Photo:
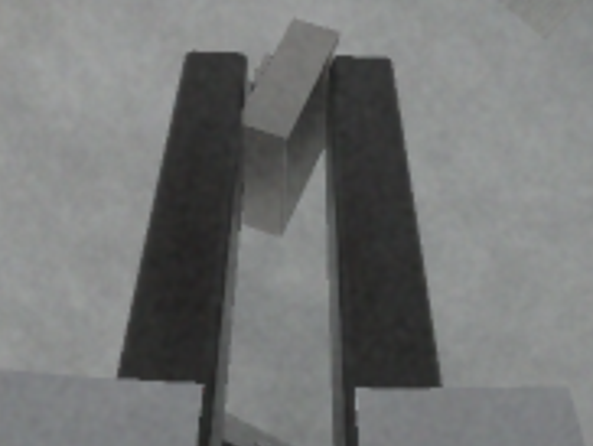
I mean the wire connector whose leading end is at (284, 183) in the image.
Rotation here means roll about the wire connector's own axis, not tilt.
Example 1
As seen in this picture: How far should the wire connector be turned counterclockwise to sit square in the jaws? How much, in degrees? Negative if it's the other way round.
20
